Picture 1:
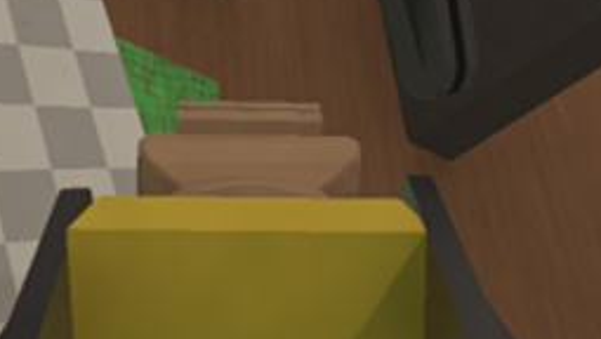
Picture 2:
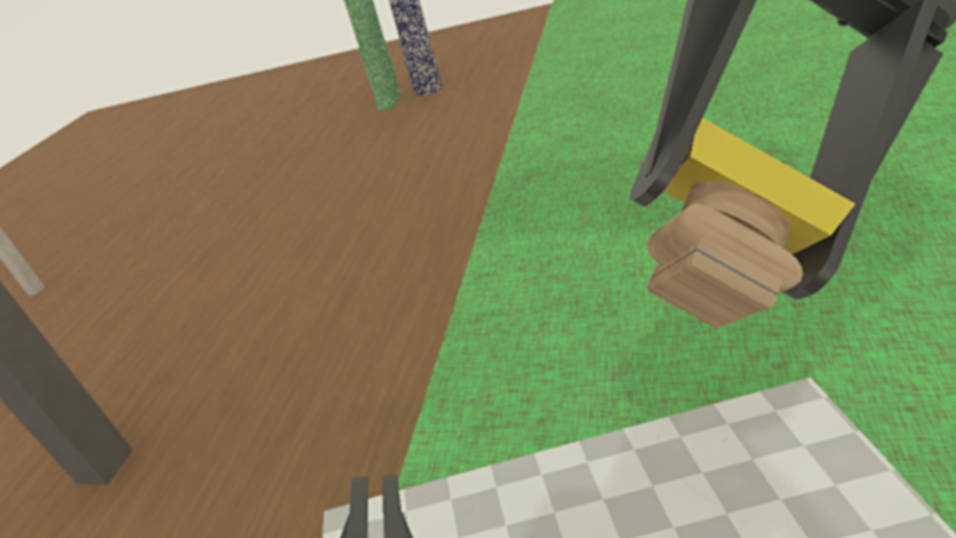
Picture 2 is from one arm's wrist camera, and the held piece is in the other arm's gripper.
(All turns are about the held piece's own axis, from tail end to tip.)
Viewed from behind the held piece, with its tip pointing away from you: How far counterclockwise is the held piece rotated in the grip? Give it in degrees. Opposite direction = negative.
-3
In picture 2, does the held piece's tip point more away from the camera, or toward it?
Toward
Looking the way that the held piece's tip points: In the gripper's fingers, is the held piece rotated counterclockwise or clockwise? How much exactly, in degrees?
3 degrees clockwise
